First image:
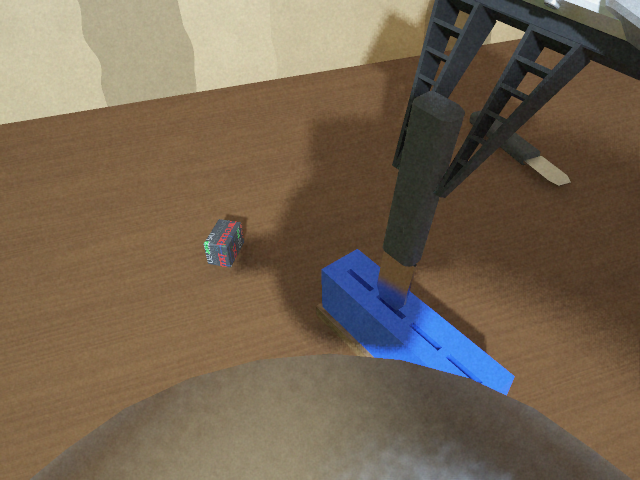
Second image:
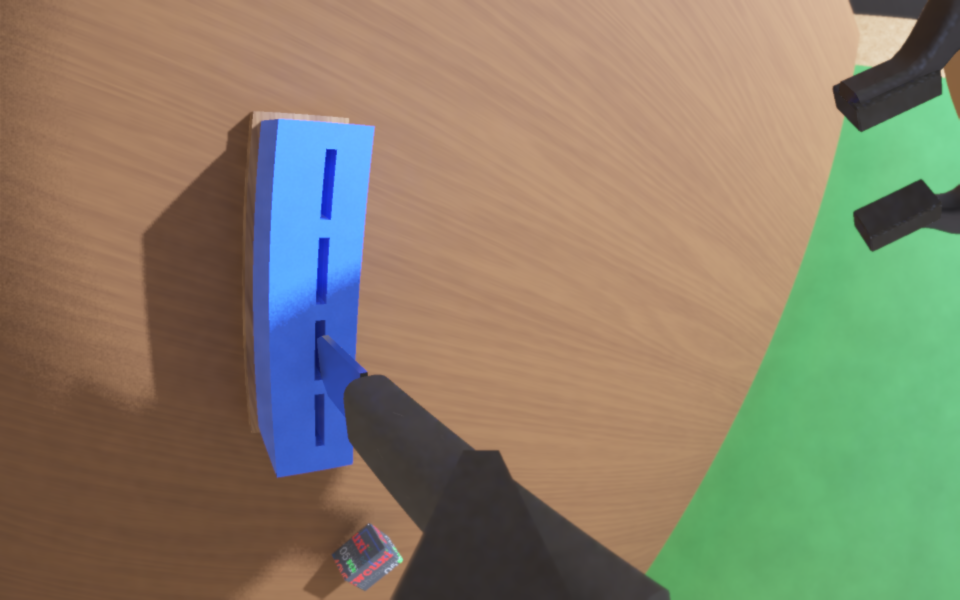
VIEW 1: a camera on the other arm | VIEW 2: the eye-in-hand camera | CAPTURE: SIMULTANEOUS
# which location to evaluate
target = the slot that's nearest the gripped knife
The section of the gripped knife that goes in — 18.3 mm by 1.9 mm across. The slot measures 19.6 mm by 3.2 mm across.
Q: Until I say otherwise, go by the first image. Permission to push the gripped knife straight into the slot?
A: Not yet. Swing the gripped knife's back end 5° to the left and 4° further from the camera, pivoting on its leading end. Twist it 5° clockwise, as seen from its back end. Shift the gripped knife 1 mm to the right and 1 mm nearer to the camera. Then guide it straight in.
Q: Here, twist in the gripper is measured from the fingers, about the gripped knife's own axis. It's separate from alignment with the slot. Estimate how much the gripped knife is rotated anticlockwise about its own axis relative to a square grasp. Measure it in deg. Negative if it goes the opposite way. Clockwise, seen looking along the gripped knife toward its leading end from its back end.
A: 0
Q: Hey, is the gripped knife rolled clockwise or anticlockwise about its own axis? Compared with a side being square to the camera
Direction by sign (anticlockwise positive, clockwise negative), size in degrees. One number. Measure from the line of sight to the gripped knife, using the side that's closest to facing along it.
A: -31
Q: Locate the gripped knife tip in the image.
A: [388, 303]
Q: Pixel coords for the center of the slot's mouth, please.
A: [390, 306]
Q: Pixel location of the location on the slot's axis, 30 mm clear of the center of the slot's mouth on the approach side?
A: [395, 265]
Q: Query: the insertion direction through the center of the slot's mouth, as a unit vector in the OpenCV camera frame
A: [0.02, 0.74, 0.67]
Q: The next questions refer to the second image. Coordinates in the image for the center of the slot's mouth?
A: [319, 351]
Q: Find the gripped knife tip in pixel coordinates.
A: [320, 357]
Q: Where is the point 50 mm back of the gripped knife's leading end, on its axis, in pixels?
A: [385, 429]
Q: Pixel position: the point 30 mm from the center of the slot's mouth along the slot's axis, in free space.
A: [353, 399]
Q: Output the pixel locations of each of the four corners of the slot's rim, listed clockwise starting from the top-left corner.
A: [315, 320], [325, 319], [324, 379], [314, 380]
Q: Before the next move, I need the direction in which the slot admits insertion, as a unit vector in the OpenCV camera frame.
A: [-0.54, -0.31, 0.78]
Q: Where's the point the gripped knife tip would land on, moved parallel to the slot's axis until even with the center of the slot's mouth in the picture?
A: [319, 356]
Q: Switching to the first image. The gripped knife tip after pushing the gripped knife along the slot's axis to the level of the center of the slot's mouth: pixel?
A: [388, 304]
